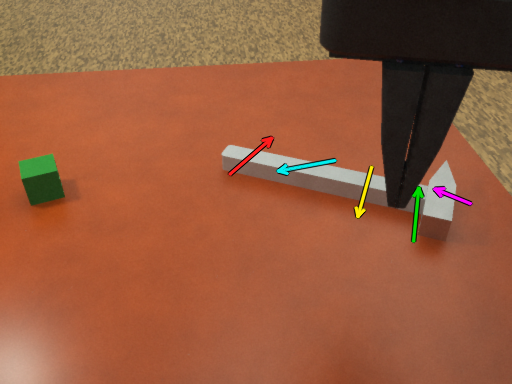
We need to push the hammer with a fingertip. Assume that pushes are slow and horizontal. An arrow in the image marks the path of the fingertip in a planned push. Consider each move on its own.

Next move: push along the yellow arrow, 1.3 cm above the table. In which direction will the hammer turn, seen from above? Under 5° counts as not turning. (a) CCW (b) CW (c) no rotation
a

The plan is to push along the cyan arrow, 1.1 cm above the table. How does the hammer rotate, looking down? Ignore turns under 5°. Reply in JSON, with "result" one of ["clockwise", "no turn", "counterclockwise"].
{"result": "counterclockwise"}
